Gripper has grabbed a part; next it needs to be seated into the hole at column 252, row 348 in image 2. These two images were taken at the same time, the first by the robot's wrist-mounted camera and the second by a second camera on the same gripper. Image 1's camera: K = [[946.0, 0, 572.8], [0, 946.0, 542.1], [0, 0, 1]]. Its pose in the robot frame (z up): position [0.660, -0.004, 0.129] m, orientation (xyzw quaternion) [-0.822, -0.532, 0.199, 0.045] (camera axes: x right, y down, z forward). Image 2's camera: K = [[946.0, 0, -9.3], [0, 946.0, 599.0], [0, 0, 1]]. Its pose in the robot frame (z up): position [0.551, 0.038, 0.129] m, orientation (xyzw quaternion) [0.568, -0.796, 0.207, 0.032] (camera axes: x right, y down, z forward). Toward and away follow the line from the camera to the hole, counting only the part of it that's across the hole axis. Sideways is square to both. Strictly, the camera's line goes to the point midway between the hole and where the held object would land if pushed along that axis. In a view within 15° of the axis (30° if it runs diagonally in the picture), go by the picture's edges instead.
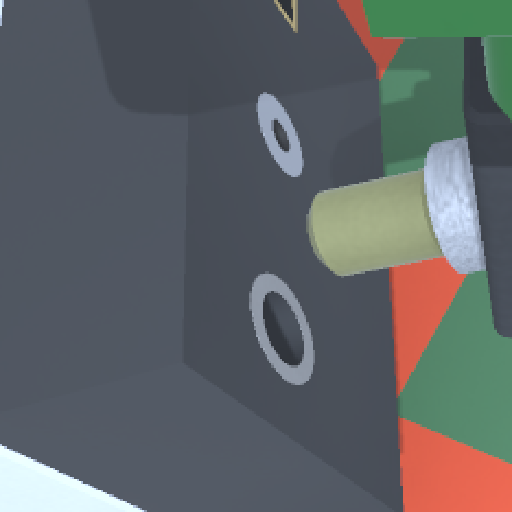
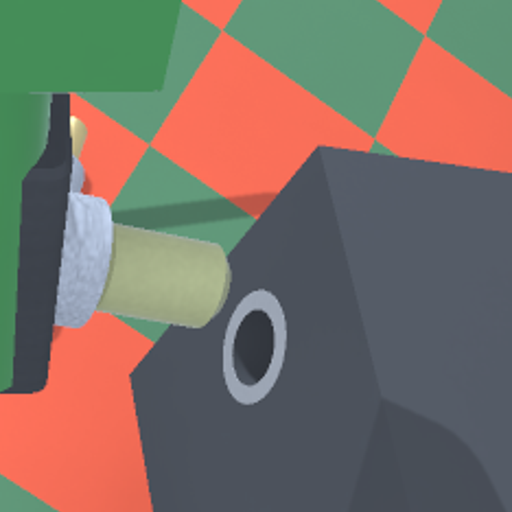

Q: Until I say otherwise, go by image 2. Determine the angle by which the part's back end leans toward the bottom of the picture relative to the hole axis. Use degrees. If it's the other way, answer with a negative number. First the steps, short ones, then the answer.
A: Tip at (215, 288)
10 mm back along its center line: (124, 271)
If it were straight, that would be at (125, 280)
The difference has a component of 9.3 px toward the top of the picture
At about 10.82 px/mm, that's 9.3 / 10.82 = 0.9 mm
Its back end leans asin(0.9 / 10) = 5° that way, so its tip points toward the bottom of the picture
Answer: -5
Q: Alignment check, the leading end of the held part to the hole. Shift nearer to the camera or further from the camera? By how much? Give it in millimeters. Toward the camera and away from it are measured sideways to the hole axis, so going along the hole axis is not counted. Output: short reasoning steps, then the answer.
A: Image 2: tip at (215, 288), hole at (252, 348)
Image 1: tip at (322, 236), hole at (283, 329)
Let g be the gap along the axis, d the offset away from image 2's camera, and s the offset downward in image 2
s ≈ -5.9 mm
In image 2 it looks 4.4 mm out along the axis: 0.84 g + 0.54 d + 0.02 s = 4.4
In image 1 it looks -7.6 mm across the axis (down is positive): 0.95 d - 0.31 s = -7.6
Solving: g = 11.8 mm, d = -9.9 mm
Answer: 9.9 mm further
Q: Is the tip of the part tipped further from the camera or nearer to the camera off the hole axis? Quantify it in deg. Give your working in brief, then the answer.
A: If it were straight, the part would be seen about 60° from end-on
It's seen about 63° from end-on
Its back end leans 63 - 60 = 3° further from the camera, so its tip points nearer to the camera
Answer: 3° nearer
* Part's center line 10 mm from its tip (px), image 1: (413, 217)
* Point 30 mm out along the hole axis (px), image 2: (8, 332)
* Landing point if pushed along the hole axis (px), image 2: (313, 296)
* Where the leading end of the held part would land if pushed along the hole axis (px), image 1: (221, 267)
